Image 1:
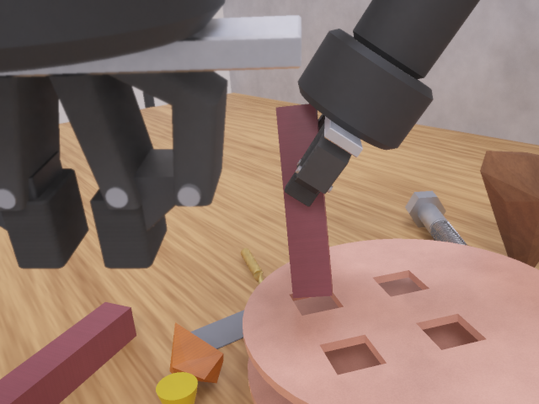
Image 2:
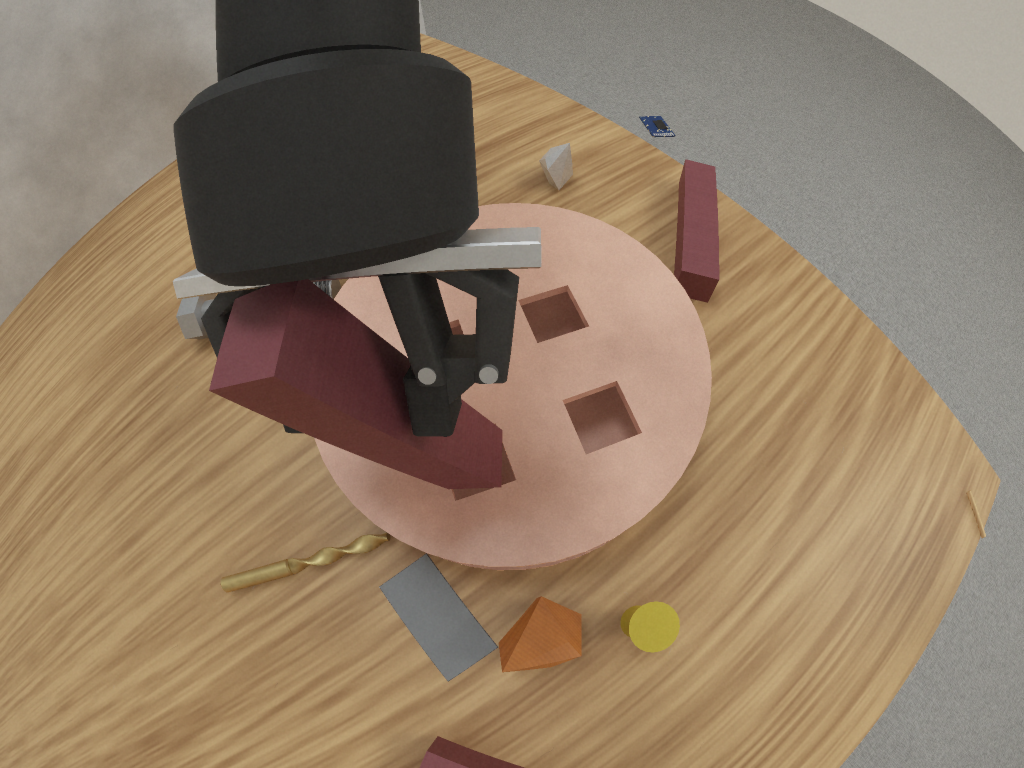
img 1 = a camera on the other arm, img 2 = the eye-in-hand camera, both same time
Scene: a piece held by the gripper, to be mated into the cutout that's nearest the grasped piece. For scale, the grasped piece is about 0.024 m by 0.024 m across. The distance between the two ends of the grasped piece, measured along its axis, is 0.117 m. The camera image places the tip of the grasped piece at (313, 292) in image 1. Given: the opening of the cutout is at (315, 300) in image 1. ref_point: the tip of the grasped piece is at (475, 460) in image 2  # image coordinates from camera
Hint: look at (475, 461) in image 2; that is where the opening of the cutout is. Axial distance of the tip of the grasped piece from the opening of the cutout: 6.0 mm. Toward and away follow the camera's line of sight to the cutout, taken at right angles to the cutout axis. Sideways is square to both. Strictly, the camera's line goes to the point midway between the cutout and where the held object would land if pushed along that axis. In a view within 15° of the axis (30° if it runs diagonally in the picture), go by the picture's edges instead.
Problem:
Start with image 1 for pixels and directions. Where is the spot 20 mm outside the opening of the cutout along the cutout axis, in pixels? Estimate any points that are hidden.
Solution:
(314, 272)
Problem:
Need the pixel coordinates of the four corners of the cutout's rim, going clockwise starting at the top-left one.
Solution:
(289, 294), (328, 286), (343, 306), (301, 315)
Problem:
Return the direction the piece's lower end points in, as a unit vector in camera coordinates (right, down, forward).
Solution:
[0.09, 0.99, 0.05]
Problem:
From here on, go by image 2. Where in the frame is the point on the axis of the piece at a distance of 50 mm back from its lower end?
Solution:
(410, 425)
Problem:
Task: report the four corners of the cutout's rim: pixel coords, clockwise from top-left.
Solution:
(437, 443), (495, 423), (516, 480), (455, 500)
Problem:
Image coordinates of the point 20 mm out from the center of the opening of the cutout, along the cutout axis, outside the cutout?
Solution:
(469, 447)
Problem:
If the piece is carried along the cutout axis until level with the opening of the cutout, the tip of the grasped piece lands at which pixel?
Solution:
(476, 463)
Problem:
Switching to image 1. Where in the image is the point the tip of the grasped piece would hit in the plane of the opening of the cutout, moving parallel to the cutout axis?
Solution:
(313, 300)
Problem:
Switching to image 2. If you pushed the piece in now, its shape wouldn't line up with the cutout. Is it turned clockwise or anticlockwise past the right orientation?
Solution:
It's turned clockwise past it.
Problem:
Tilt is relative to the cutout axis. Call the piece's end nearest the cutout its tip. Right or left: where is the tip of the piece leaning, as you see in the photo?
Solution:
right
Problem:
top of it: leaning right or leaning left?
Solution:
left
